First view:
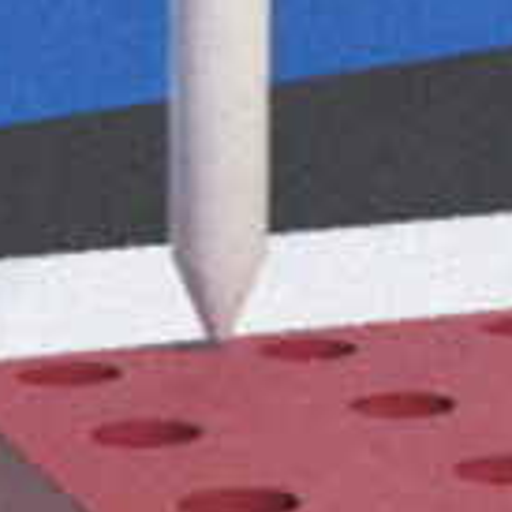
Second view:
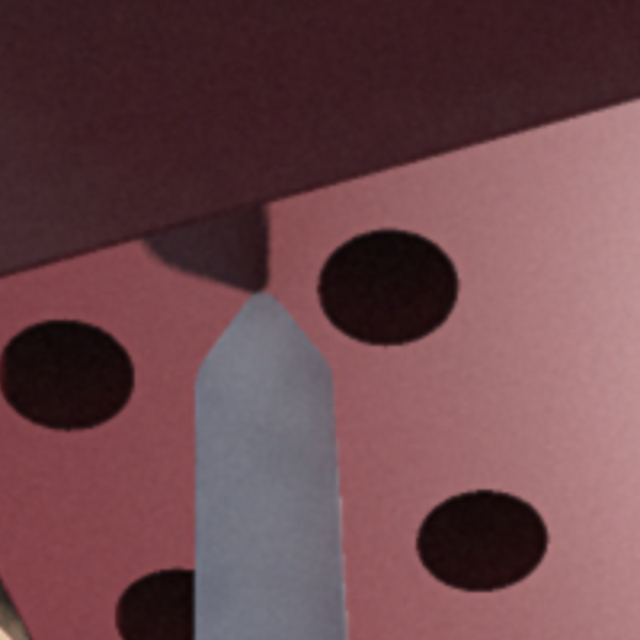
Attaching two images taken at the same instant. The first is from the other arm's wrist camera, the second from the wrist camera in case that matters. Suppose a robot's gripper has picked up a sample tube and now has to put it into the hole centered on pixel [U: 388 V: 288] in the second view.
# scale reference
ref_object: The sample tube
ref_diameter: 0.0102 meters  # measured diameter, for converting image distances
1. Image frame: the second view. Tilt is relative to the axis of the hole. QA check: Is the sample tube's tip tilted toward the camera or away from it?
The tip is tilted 5° toward the camera.
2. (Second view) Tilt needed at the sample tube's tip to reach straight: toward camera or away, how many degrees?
Away, 5°
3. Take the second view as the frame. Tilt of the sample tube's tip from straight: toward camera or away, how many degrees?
Toward, 5°
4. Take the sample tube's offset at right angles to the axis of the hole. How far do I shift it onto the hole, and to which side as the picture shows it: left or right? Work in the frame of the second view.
9.6 mm to the right
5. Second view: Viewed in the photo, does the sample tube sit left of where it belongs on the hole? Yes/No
Yes
